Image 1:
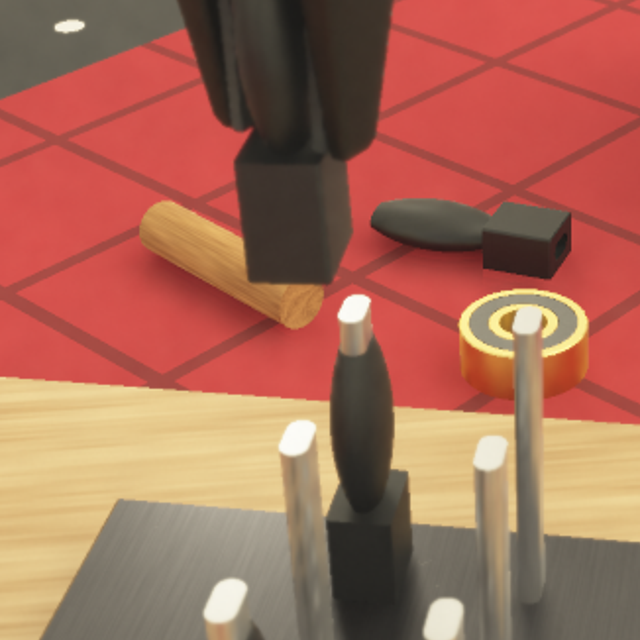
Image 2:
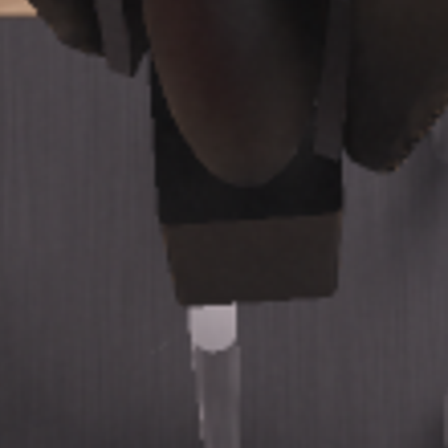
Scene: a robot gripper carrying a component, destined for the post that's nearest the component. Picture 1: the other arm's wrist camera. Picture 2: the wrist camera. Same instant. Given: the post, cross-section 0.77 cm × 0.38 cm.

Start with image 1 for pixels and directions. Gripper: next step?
Tilt the component's top 2 deg to the near side, pivoting on its bottom. Turn it 2 deg clockwise, as seen from its top. Move the component 2.7 mm left and 1.2 mm to the far side. Then push it straight on.
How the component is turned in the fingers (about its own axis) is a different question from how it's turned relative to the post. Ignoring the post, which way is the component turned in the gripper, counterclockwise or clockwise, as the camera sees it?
It's turned counterclockwise in the gripper.
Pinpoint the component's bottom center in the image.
[301, 257]
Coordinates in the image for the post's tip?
[297, 437]
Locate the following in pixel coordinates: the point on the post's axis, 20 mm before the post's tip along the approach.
[285, 308]
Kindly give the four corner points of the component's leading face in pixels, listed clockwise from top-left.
[273, 230], [354, 232], [331, 286], [246, 284]
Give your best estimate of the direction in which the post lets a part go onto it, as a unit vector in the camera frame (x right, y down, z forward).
[0.01, 0.86, 0.51]
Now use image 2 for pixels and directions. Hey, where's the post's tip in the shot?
[212, 305]
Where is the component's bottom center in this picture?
[250, 198]
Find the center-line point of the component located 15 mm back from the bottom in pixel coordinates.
[243, 106]
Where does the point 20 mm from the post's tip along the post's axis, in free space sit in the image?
[208, 230]
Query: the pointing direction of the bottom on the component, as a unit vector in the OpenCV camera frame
[0.03, 0.17, 0.98]
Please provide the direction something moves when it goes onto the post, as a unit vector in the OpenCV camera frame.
[0.00, 0.14, 0.99]
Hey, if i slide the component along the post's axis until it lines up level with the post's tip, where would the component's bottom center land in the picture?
[249, 309]
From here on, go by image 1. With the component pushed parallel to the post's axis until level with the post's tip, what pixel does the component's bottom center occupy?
[318, 440]
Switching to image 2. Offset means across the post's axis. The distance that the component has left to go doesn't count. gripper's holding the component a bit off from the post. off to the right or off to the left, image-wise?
to the right
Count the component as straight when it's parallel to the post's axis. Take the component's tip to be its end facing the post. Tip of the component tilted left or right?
Right
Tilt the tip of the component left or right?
Left
